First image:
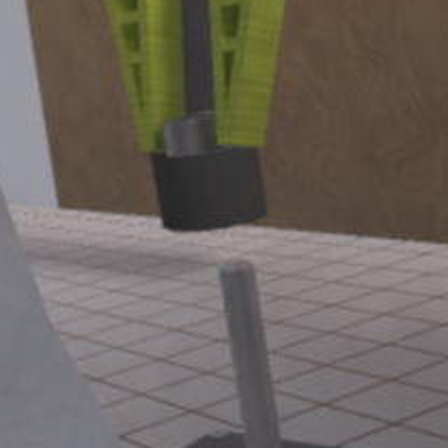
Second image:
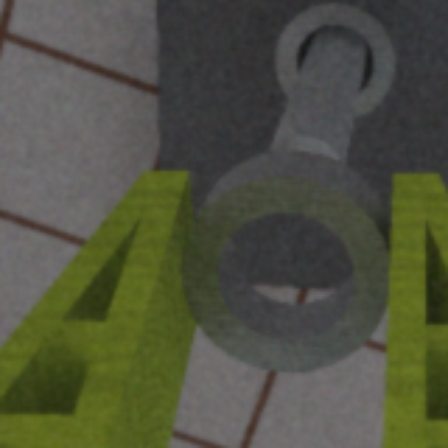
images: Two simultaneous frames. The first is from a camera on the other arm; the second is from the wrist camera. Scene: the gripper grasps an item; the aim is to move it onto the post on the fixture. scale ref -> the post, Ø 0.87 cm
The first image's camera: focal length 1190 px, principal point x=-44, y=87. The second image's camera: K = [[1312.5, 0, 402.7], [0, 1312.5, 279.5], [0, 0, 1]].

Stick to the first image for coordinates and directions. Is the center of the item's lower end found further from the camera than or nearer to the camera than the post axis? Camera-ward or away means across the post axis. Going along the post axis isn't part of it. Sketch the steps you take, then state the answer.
The first image: leading end at x=202, y=149, post at x=235, y=262
The second image: leading end at x=295, y=244, post at x=302, y=176
Let g be the gap along the axis, d the offset away from the first image's camera, and s the offset to the right in the first image
s ≈ -3.4 mm
In the first image it looks 27.8 mm out along the axis: 0.98 g + 0.2 d = 27.8
In the second image it looks 1.1 mm across the axis (right is positive): 0.75 d - 0.66 s = 1.1
Solving: g = 28.7 mm, d = -1.5 mm
Answer: Nearer
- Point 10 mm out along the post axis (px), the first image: x=228, y=222
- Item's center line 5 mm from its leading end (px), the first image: x=199, y=129
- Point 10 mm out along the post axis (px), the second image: x=293, y=206
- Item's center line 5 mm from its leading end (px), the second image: x=289, y=264
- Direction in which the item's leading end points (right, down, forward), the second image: [0.01, -0.37, 0.93]
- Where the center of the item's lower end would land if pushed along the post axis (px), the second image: x=320, y=148
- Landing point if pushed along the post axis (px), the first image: x=221, y=265
